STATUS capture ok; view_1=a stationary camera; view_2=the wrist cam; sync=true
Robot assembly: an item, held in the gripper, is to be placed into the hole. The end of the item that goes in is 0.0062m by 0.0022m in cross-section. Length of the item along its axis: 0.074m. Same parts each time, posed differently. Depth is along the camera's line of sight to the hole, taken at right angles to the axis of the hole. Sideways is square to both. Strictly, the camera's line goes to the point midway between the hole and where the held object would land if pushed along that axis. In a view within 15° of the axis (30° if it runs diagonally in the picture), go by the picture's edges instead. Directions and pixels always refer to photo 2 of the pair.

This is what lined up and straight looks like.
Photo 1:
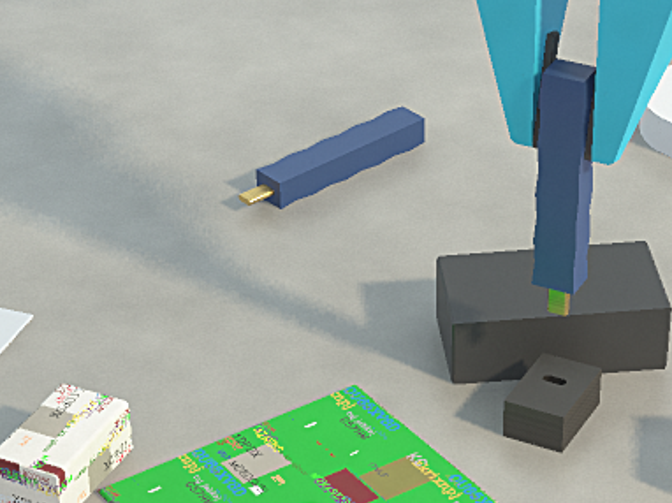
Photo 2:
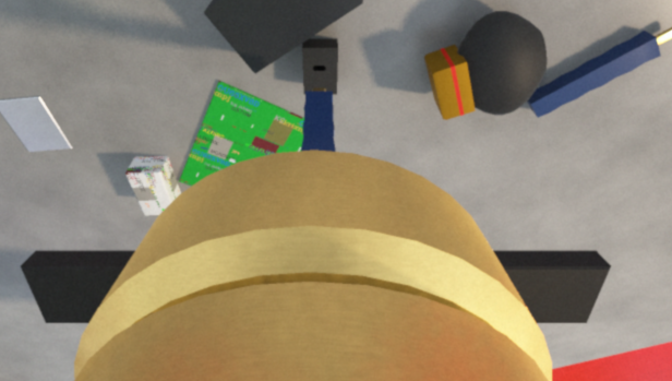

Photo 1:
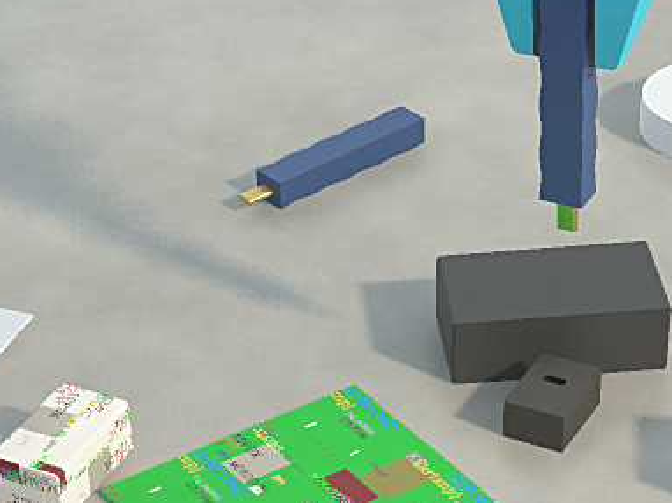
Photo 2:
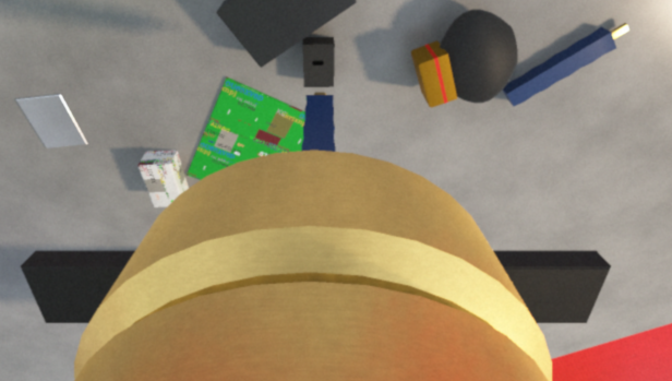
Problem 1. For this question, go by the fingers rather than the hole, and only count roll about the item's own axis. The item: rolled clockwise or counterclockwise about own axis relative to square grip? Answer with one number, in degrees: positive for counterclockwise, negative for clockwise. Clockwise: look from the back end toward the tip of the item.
0
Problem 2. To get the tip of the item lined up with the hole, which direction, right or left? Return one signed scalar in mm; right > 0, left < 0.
0
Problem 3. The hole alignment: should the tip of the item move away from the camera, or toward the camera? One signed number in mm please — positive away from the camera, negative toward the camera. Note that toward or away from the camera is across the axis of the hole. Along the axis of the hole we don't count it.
3
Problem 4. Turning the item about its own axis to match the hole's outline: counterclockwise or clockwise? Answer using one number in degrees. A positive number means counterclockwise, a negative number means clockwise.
0
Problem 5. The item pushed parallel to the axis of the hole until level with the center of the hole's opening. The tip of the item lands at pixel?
[317, 57]

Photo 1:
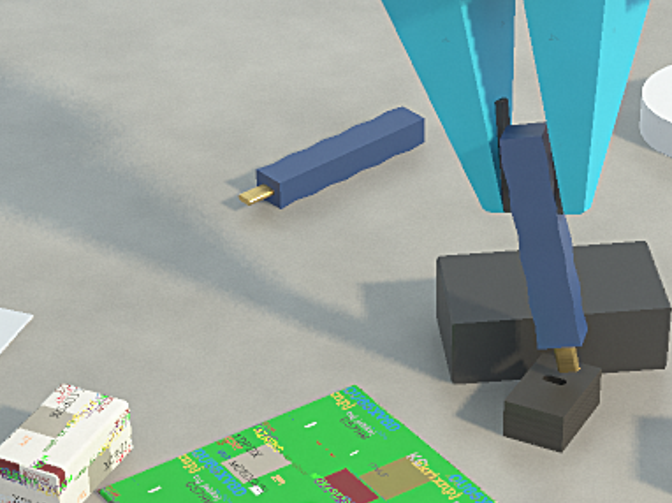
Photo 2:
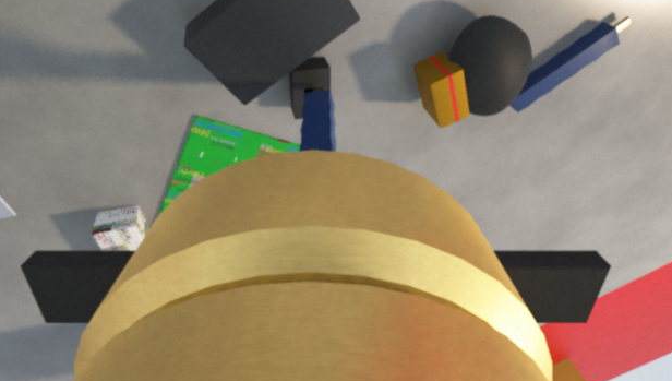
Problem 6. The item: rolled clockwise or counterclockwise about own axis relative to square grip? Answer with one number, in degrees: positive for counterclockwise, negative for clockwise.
13
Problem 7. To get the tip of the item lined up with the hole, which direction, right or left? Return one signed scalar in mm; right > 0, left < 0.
-4
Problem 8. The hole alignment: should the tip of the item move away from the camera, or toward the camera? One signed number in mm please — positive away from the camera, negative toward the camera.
1
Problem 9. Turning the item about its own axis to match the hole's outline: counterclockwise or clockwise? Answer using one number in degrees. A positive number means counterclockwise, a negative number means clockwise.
-13
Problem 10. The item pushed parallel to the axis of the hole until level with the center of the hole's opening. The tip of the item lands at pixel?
[317, 86]

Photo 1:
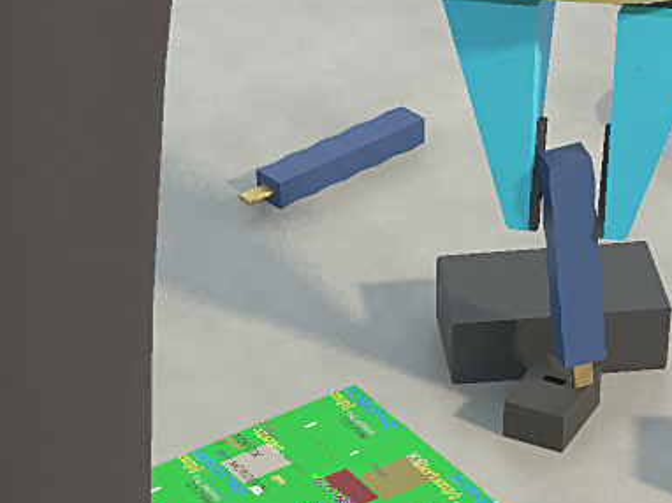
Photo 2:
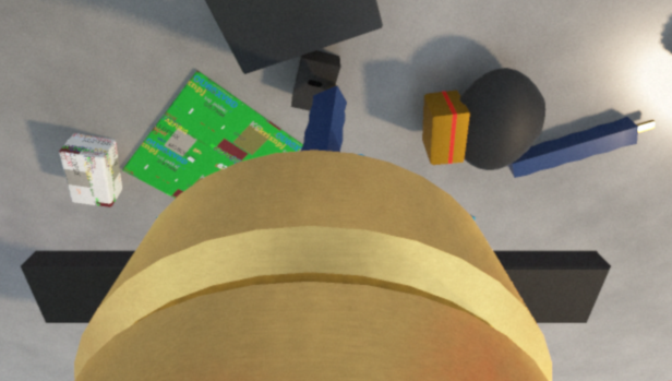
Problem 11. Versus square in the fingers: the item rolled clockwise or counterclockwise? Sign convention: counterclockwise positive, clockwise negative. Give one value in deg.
29
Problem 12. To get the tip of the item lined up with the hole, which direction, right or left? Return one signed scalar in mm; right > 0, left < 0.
-8
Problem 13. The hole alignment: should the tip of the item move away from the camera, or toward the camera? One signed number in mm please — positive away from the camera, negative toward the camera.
-2
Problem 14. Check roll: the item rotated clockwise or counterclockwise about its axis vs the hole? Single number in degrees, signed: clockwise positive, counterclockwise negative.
-43
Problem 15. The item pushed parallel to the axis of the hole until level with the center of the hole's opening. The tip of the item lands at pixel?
[332, 86]

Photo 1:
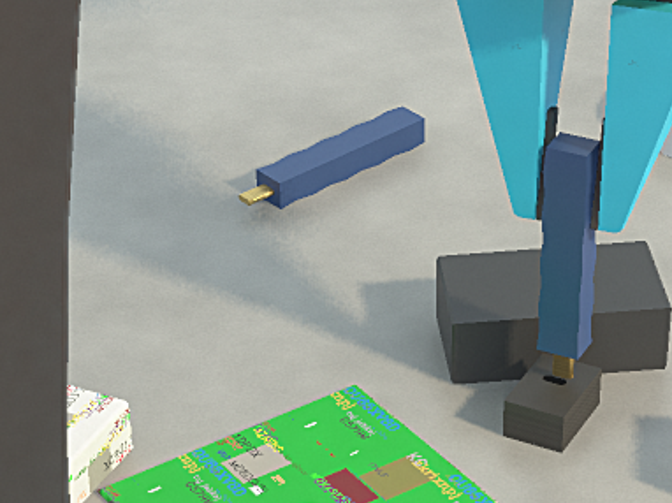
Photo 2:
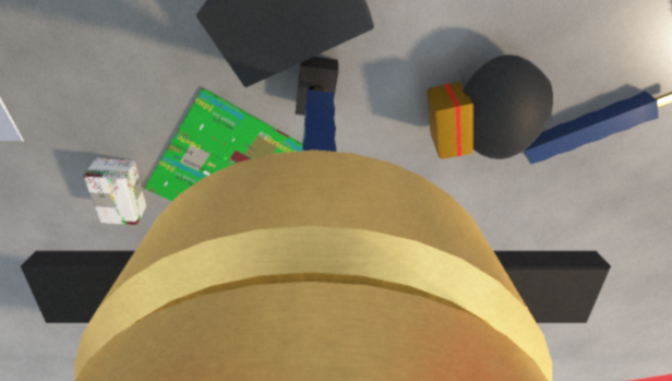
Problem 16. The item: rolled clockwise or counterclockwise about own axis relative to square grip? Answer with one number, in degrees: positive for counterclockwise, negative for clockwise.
-7
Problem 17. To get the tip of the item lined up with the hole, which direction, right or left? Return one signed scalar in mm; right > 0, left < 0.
-2
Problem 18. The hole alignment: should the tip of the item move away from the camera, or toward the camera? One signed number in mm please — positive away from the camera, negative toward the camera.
1
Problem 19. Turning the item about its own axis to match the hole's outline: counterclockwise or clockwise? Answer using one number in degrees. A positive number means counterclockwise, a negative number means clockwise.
0
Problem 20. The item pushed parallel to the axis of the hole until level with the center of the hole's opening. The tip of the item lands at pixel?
[319, 88]

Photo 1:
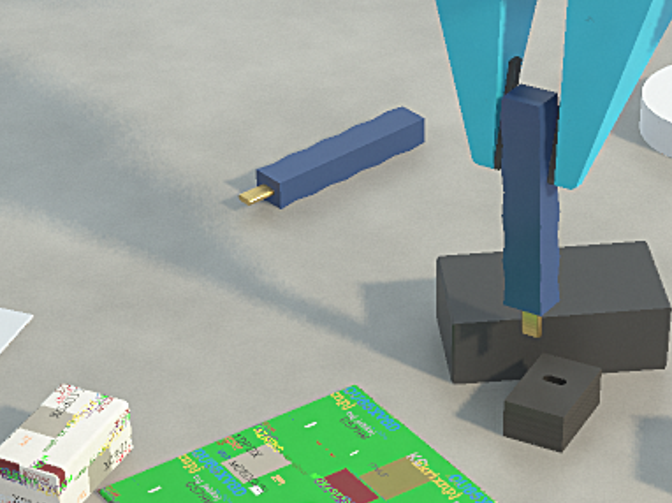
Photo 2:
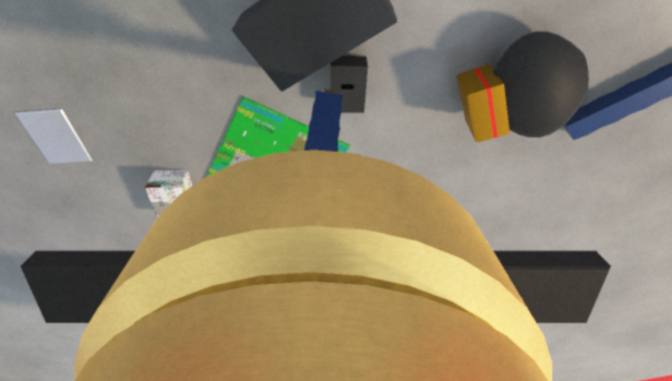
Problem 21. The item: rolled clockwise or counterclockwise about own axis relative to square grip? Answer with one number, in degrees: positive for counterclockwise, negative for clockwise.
-8
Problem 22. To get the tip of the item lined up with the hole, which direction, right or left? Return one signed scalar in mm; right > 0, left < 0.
9
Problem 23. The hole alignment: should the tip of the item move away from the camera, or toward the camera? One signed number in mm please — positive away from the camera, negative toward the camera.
3
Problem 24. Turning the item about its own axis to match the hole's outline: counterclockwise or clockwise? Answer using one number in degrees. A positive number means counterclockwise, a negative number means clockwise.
8
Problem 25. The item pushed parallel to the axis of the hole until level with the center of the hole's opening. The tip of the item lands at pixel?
[329, 80]
